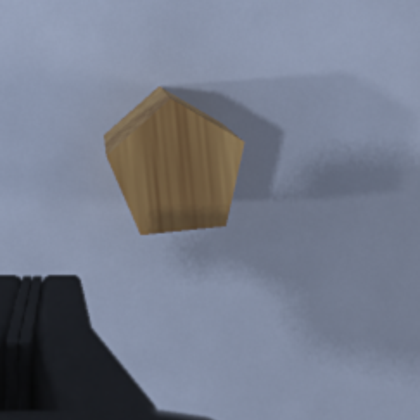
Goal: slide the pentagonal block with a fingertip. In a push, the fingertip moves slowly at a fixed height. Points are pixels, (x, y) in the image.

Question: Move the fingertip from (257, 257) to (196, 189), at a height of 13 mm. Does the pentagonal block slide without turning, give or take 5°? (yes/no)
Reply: yes
